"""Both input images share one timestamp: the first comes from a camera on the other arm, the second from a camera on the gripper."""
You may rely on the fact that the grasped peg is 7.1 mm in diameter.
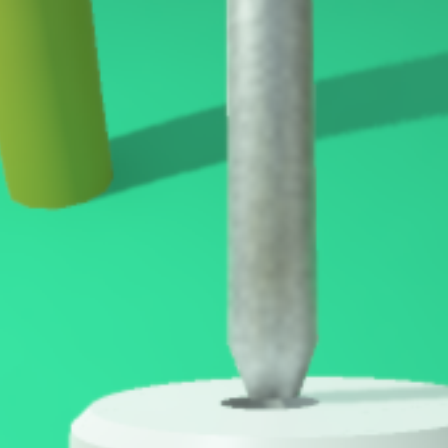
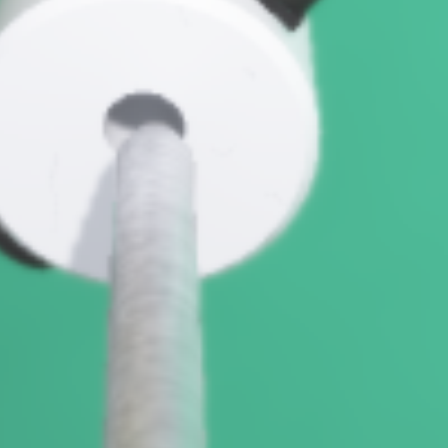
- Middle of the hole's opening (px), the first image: [269, 402]
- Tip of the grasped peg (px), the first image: [273, 396]
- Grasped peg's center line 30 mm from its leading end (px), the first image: [270, 25]
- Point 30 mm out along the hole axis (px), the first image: [276, 20]
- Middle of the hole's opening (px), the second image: [144, 128]
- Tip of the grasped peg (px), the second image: [154, 138]
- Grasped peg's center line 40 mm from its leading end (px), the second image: [154, 423]
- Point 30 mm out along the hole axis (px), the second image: [123, 324]
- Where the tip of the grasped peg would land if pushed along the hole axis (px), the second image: [154, 137]
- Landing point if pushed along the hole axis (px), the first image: [273, 399]
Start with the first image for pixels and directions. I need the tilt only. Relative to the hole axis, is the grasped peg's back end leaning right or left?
Left
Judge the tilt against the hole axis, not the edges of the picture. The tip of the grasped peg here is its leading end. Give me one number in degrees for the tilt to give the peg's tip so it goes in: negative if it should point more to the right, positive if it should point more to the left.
+2°
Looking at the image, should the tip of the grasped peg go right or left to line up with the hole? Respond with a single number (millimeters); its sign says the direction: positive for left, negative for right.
+0.3
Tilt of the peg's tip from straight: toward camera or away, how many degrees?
Toward, 2°
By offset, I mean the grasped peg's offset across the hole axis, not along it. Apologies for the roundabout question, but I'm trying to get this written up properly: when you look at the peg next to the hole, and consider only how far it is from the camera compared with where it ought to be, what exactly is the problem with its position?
It's too far from the camera
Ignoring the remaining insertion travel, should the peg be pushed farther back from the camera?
No.
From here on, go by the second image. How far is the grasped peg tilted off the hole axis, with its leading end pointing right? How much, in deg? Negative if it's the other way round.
-3
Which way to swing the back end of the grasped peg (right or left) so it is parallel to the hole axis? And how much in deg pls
Left, 3 degrees
